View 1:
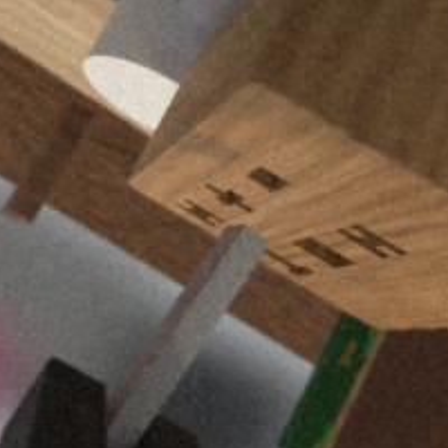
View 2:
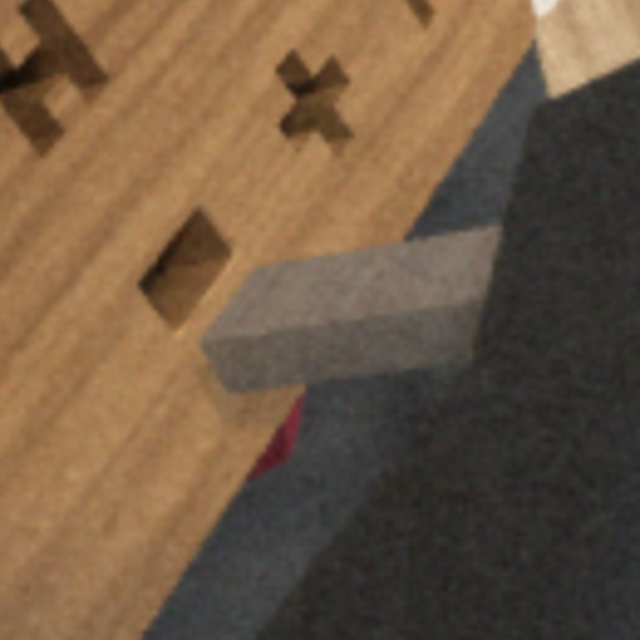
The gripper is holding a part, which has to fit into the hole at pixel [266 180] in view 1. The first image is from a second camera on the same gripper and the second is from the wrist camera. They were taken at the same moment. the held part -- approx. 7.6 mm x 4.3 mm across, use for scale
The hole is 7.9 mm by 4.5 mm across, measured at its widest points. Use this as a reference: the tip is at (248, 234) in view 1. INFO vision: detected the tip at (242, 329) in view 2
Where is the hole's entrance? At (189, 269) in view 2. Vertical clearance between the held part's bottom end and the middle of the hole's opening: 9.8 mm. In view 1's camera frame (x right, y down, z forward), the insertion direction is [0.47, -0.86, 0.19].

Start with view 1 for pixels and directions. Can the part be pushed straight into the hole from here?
Not yet. Tilt the part's tail end 6 deg right and 2 deg towards the camera, pivoting on its tip. Roll it 4 deg counterclockwise, as seen from its tail end. Move the part 1.1 mm left and 7.3 mm away from the camera. Then guide it straight in.
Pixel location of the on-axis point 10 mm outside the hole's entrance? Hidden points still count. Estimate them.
(233, 242)
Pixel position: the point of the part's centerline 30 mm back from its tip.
(117, 428)
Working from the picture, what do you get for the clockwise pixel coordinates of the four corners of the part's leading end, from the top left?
(226, 225), (244, 224), (270, 243), (251, 243)
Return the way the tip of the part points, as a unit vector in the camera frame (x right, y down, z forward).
[0.56, -0.82, 0.14]
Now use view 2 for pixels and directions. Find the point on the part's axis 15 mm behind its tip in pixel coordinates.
(441, 299)
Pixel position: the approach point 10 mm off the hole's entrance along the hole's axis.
(297, 244)
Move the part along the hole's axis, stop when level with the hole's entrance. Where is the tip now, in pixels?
(134, 352)
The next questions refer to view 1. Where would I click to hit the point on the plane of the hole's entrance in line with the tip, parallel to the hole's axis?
(281, 169)
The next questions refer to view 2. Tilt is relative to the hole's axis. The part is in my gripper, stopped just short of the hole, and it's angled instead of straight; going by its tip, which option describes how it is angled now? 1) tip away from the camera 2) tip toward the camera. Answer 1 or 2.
2
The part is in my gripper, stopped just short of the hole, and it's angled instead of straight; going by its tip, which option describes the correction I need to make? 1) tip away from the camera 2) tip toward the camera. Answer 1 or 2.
1
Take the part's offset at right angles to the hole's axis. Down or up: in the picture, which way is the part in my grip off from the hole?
down
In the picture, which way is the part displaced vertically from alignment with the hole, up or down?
Down
